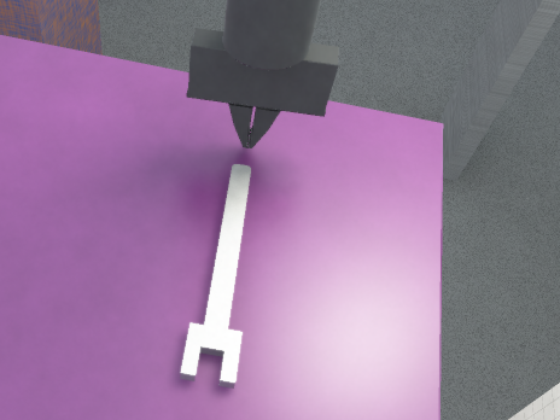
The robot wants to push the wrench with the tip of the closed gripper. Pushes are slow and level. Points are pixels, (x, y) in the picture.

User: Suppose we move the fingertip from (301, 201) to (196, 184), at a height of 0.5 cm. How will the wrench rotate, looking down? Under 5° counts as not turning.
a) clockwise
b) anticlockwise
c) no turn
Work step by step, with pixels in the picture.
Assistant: In the picture, it goes mostly left.
The center of mass is at (225, 270).
The push's line passes above the center of mass.
Pushing left, above the center of mass, turns it counterclockwise.
Answer: b
